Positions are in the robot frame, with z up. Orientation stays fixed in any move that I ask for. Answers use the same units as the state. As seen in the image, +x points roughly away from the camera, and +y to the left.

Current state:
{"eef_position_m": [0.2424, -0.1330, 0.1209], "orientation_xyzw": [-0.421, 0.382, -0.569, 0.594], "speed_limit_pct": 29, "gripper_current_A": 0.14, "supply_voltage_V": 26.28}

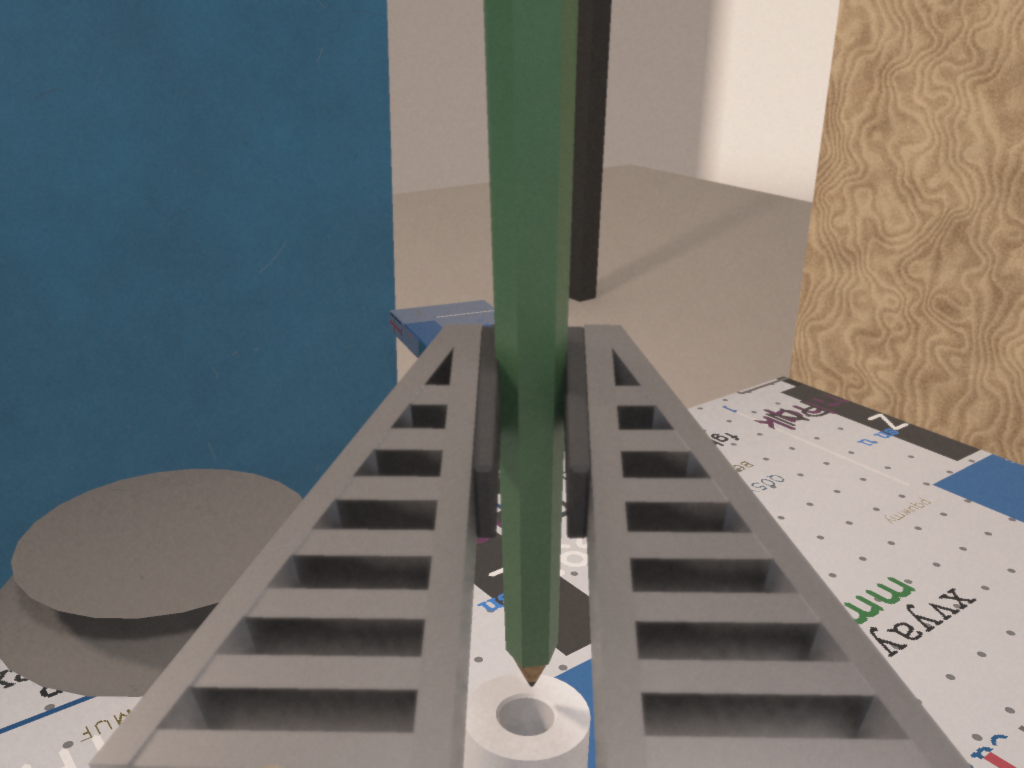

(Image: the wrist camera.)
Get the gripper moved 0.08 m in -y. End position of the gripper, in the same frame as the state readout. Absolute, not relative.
[0.2424, -0.2130, 0.1209]

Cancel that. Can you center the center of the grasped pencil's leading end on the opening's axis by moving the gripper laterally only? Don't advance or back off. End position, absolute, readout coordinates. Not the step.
[0.2396, -0.1325, 0.1209]
